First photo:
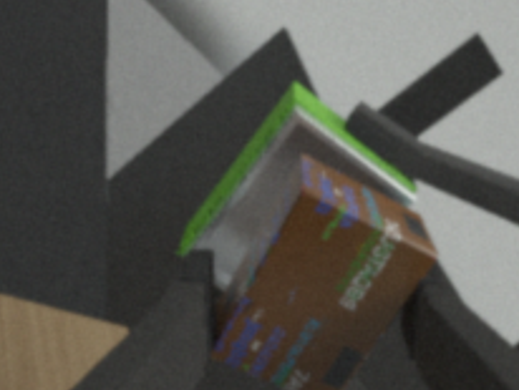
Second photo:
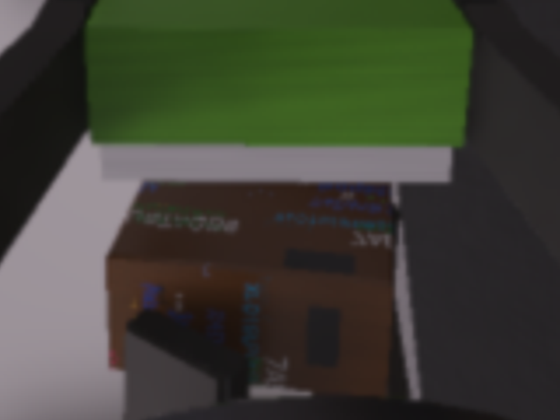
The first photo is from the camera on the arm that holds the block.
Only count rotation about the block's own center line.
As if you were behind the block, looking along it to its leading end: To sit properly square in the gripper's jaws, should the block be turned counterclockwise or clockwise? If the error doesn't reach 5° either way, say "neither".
counterclockwise

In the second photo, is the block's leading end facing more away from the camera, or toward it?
toward

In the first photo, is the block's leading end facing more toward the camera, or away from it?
away
